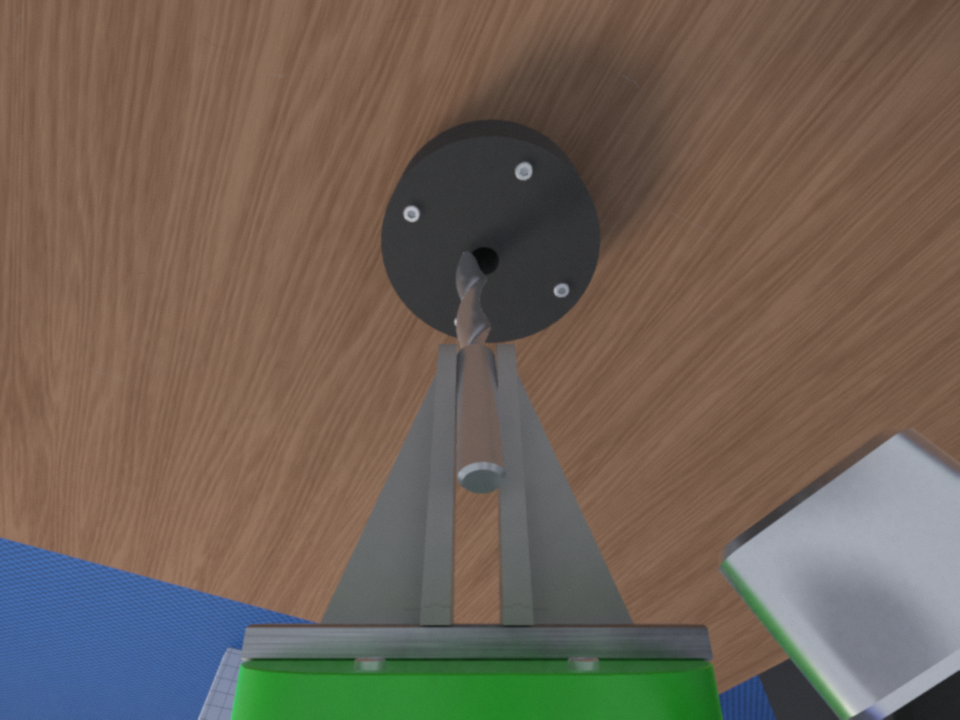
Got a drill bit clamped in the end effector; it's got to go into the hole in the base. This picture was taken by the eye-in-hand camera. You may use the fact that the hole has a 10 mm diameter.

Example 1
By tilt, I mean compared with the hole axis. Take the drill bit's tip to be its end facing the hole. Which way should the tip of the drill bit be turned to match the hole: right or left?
Right

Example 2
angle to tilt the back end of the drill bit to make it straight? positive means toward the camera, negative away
+5°

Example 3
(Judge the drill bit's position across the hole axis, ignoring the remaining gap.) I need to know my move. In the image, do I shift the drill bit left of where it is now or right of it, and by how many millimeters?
Right of it, 4 mm

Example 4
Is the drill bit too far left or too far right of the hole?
left

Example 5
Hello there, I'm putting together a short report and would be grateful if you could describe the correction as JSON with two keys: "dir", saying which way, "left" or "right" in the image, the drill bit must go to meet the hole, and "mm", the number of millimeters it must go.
{"dir": "right", "mm": 4}
